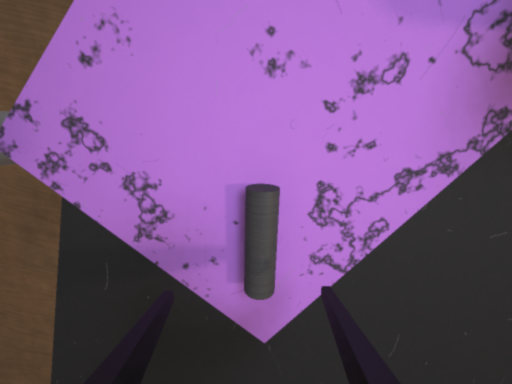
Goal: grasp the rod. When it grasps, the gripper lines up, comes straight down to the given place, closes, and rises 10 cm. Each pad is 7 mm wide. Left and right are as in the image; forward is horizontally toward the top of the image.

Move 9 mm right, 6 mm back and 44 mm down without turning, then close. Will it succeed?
Yes

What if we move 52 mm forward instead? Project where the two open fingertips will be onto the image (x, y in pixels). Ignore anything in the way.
(164, 212) and (328, 206)

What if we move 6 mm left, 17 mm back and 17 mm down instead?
(175, 299) and (303, 295)

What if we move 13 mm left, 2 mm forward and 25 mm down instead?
(167, 266) and (292, 263)

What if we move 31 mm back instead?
(178, 336) and (317, 333)

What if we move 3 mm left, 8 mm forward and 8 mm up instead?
(162, 292) and (321, 288)

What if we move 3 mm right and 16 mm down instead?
(186, 278) and (319, 274)

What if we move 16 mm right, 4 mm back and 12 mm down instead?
(205, 287) and (340, 283)
